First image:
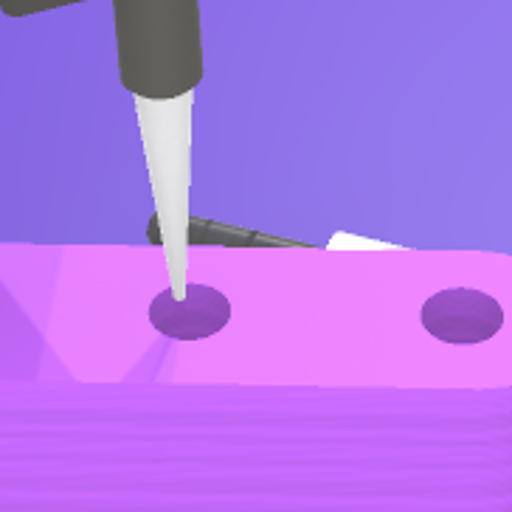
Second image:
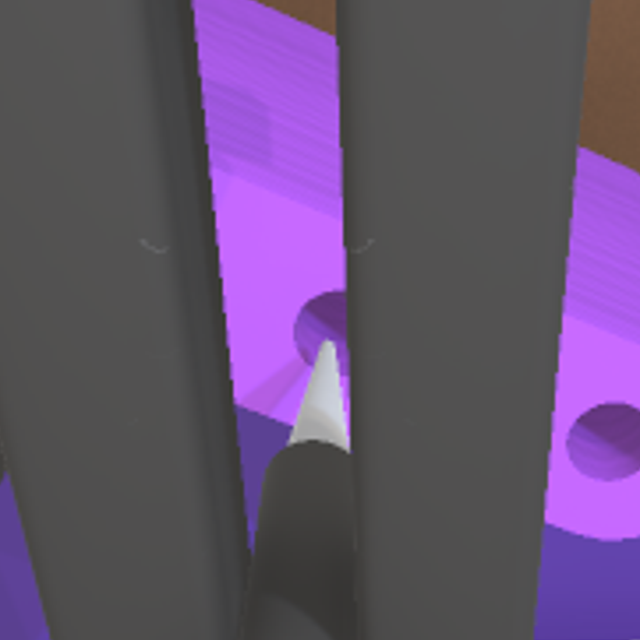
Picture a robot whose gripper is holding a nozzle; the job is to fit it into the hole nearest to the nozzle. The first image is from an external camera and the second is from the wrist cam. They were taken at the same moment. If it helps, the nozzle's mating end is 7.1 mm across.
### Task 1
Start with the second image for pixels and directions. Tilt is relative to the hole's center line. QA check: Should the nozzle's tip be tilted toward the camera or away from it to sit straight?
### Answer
The tip should be tilted 4.2° toward the camera.

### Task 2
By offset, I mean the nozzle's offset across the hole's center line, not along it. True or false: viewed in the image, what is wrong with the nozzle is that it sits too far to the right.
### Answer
False

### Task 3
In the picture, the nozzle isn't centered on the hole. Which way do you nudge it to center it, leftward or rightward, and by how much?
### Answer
Rightward, 1.2 mm

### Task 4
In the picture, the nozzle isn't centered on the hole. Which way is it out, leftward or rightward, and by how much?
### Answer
Leftward, 1.2 mm
